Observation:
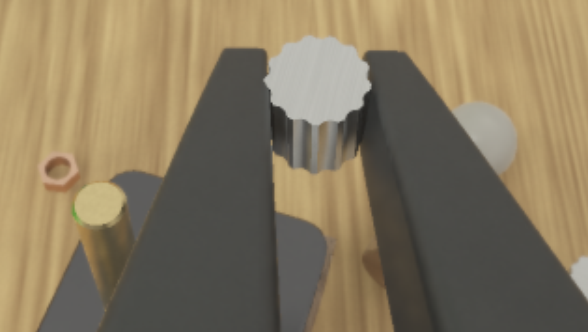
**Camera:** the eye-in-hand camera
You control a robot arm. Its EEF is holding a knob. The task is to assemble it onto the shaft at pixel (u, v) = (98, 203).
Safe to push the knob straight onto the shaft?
No. Tilt the knob's top 3.4 degrees right, pivoting on its lower end. Move the knob 34.0 mm left and 7.8 mm to the near side. Then guide it straight on.

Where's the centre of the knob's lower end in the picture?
(316, 130)

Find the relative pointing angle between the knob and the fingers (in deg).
61.9 degrees

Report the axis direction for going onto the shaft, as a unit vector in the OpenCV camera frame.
[-0.10, 0.55, 0.83]

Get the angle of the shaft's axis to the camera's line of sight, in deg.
26.0 degrees

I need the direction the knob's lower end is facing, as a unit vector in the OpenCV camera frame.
[-0.04, 0.55, 0.83]

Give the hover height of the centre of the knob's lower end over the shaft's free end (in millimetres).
5.6 mm

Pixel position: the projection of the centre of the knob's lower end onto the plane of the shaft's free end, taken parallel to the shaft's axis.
(313, 147)

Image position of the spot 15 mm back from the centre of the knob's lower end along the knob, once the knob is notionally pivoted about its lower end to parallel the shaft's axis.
(324, 80)
